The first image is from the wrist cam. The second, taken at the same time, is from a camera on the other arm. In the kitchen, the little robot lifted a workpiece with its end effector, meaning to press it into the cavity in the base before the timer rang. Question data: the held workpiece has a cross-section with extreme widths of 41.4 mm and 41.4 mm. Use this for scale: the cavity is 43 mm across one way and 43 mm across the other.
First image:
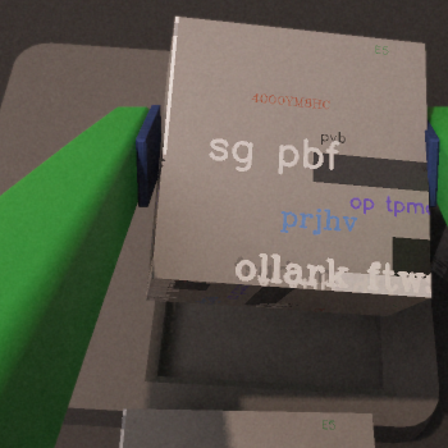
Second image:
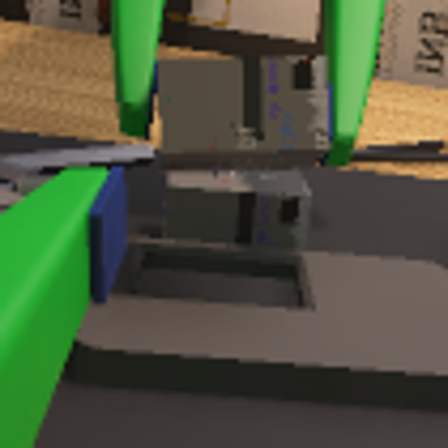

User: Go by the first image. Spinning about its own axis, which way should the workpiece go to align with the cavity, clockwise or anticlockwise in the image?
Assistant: It should go clockwise.
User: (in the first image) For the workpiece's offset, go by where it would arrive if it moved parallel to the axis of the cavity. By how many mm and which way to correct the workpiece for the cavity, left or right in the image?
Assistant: 2 mm right
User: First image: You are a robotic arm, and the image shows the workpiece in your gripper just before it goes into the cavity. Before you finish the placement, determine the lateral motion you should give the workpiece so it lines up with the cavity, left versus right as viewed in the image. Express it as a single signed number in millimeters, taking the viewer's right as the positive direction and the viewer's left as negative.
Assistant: +2 mm
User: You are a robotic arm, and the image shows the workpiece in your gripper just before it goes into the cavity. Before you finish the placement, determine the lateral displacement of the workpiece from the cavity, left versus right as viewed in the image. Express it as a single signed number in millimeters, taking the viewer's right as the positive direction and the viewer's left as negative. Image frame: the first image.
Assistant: -2 mm
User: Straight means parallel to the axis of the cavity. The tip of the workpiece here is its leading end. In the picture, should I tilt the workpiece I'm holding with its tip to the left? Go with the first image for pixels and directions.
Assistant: No
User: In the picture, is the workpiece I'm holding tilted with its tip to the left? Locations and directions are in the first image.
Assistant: Yes
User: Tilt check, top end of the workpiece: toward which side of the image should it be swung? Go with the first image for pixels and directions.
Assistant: Left
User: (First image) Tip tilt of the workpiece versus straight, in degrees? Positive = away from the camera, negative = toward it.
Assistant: +19°
